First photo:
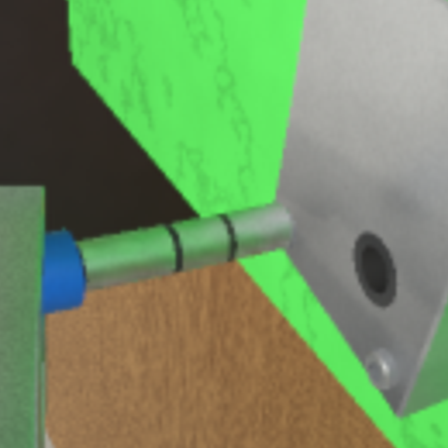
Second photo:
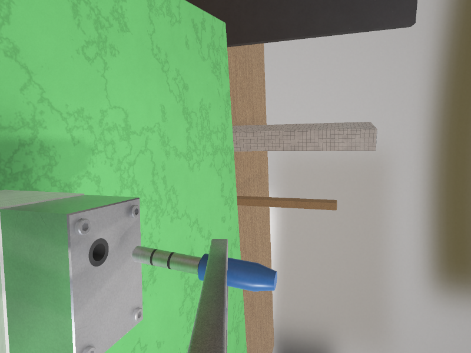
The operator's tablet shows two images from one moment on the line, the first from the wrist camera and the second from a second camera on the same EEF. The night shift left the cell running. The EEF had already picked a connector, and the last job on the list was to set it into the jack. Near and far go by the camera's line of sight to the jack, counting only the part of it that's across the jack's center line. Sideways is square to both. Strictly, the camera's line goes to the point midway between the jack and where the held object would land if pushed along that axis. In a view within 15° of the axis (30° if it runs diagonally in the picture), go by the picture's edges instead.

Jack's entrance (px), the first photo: (374, 269)
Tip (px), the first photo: (285, 223)
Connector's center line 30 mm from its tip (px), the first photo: (70, 268)
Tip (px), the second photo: (135, 253)
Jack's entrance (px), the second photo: (99, 252)
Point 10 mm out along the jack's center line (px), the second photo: (121, 254)
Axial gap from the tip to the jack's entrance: 8.8 mm
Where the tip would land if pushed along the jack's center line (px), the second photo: (116, 251)
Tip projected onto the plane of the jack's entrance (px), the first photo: (341, 207)
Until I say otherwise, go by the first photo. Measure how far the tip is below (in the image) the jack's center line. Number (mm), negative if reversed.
-9.4
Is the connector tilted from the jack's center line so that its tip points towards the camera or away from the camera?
Away
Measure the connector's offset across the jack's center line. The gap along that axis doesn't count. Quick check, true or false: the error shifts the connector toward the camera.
False
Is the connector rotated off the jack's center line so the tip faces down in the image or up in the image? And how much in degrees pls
Down, 2°
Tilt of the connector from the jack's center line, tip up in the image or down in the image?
Down
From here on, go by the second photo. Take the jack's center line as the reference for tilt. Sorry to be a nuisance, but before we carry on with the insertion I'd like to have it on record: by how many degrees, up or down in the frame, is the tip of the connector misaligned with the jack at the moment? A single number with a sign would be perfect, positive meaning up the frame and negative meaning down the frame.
+4°
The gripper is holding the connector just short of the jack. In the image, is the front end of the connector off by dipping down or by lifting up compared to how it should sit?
up
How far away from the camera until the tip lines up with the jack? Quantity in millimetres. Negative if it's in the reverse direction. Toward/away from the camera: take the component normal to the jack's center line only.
-10.1
